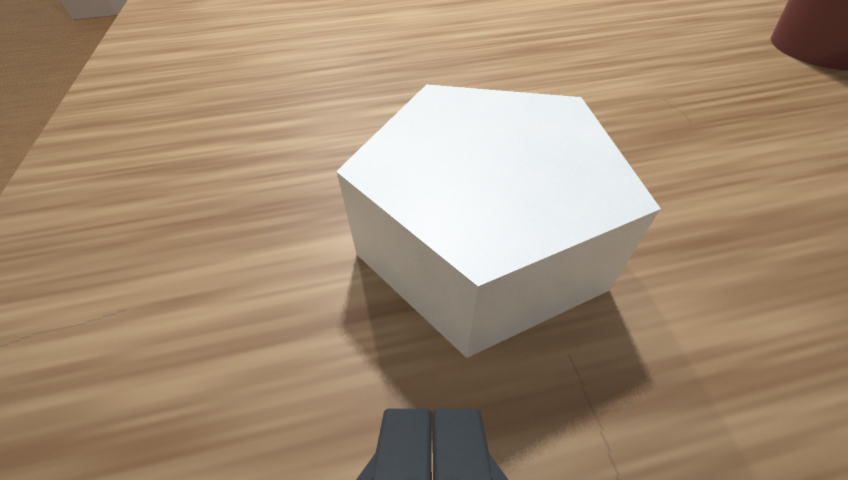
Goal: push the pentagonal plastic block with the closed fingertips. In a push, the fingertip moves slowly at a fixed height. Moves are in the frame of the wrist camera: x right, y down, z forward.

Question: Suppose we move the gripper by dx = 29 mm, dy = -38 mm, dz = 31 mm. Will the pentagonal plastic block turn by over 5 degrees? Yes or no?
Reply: Yes

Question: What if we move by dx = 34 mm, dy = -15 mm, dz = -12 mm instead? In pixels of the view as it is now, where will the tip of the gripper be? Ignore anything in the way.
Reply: (628, 368)

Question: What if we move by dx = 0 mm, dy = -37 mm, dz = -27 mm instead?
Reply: (436, 244)
